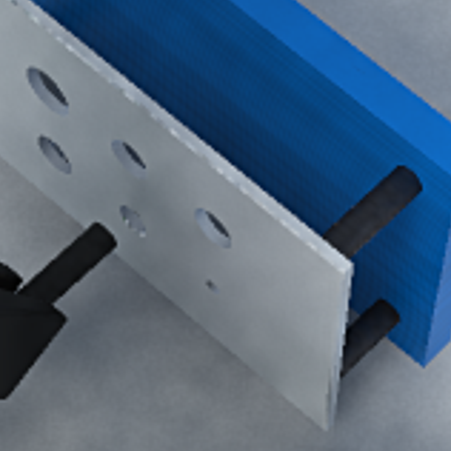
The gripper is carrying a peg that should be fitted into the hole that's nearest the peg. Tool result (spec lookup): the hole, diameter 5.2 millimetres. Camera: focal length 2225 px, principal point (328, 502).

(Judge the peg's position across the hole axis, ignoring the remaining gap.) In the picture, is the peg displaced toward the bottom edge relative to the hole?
No

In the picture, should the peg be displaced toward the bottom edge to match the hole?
Yes
